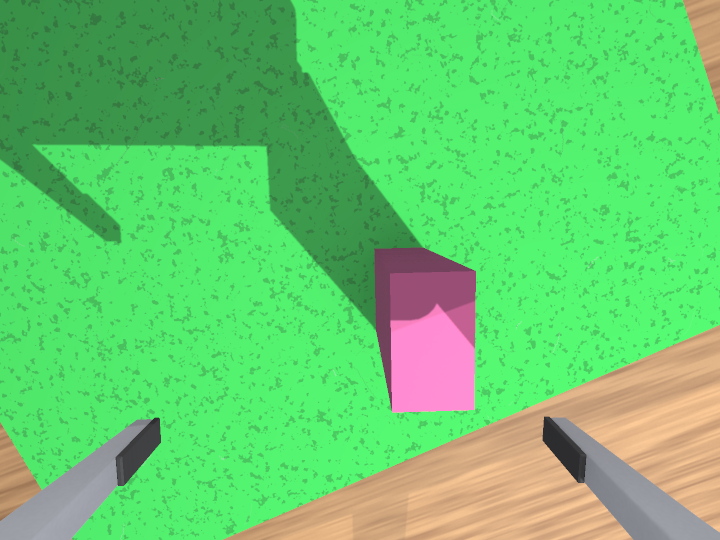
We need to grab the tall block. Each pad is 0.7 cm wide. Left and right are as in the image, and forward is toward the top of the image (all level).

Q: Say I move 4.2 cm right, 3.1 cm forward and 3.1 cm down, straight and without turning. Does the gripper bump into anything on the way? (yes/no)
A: no
